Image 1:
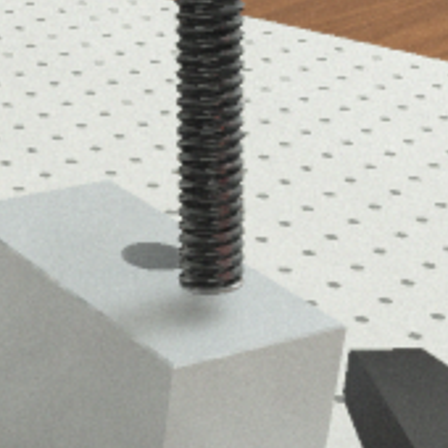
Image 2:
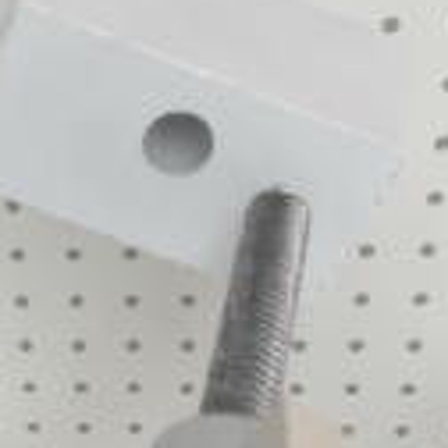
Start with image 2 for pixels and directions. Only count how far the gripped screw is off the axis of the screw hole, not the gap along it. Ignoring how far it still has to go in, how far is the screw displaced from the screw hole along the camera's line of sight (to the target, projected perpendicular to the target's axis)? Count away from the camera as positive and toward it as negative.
+9 mm
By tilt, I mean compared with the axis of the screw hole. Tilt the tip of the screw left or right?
Left
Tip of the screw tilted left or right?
Right
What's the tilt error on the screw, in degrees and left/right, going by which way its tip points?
8° right
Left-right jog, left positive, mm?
12 mm
